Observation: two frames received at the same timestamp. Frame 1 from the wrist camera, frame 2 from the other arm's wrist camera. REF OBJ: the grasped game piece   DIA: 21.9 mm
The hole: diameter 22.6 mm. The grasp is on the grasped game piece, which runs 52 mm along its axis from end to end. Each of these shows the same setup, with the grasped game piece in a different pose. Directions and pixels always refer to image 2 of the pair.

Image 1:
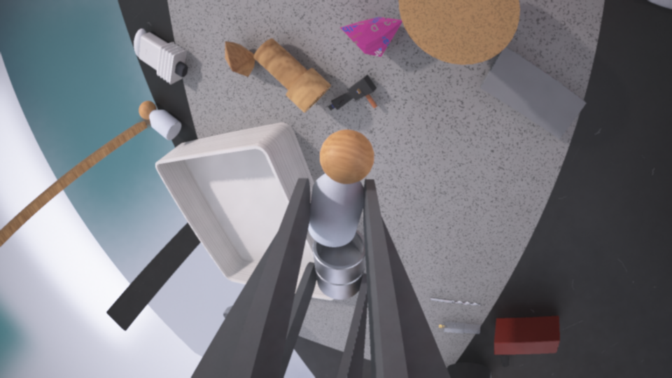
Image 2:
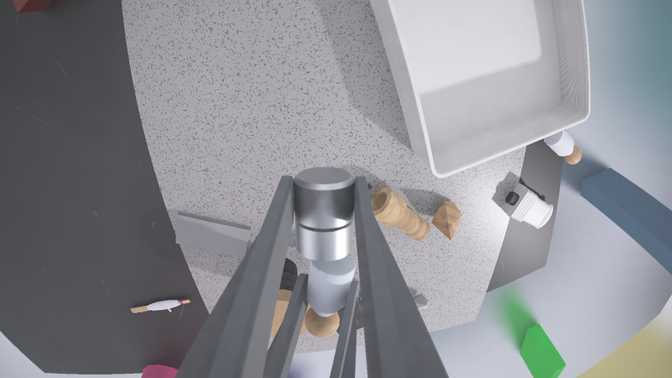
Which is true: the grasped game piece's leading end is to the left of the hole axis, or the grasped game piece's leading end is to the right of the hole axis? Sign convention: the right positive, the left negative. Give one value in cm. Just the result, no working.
0.43
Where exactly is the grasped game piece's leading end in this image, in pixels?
(333, 261)
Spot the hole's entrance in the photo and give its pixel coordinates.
(324, 246)
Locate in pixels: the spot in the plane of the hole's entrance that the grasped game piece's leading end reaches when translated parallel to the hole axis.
(333, 243)
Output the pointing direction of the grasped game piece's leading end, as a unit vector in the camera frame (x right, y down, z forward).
[0.16, -0.91, -0.39]

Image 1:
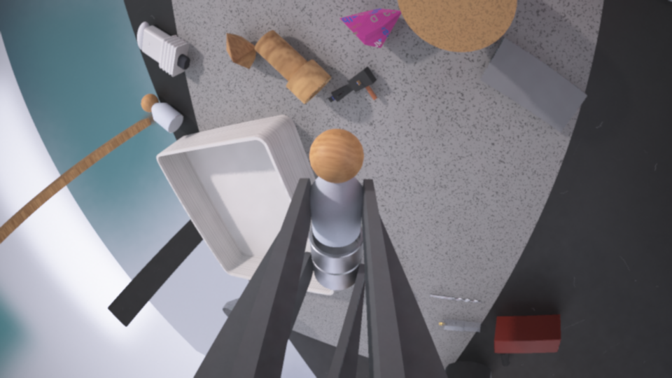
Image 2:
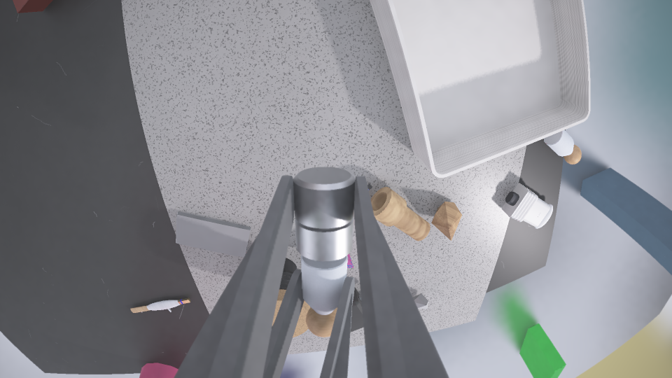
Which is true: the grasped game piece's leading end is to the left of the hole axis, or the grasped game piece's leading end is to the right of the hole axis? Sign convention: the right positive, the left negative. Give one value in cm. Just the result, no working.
-0.02
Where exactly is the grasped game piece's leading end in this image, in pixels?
(324, 255)
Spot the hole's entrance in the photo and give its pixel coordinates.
(324, 246)
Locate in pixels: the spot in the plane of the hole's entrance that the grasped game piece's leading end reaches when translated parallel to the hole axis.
(324, 246)
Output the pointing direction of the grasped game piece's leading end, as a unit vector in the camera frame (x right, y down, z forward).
[0.03, -0.93, -0.37]

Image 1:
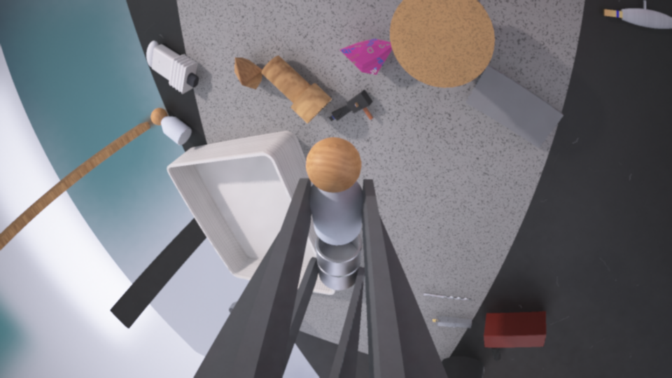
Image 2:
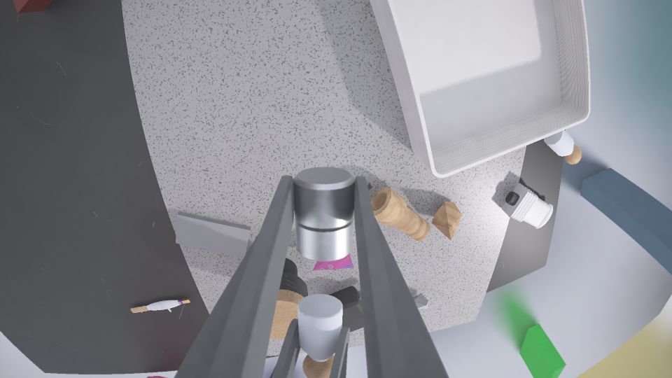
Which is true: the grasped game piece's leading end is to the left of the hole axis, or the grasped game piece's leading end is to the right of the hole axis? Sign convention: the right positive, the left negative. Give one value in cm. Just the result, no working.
-0.25
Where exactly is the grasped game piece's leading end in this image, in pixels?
(320, 305)
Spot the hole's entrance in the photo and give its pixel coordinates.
(324, 246)
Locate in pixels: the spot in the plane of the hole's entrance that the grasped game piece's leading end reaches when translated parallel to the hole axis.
(319, 257)
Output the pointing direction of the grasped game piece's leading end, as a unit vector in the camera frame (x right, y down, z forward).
[0.02, -0.97, -0.22]
